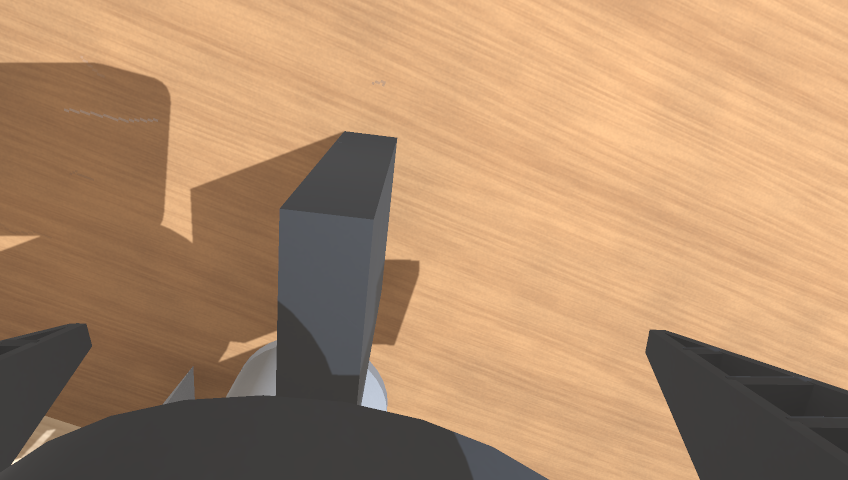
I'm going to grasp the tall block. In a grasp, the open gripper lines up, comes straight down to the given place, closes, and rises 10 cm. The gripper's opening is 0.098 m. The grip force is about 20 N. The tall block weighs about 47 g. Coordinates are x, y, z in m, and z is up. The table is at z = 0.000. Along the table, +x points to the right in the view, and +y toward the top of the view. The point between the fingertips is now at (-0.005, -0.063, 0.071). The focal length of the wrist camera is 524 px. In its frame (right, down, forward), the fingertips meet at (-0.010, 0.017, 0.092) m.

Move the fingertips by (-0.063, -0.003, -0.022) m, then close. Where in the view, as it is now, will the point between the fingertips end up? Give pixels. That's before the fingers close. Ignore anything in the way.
(88, 292)

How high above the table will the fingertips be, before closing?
0.049 m

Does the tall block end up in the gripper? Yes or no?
No
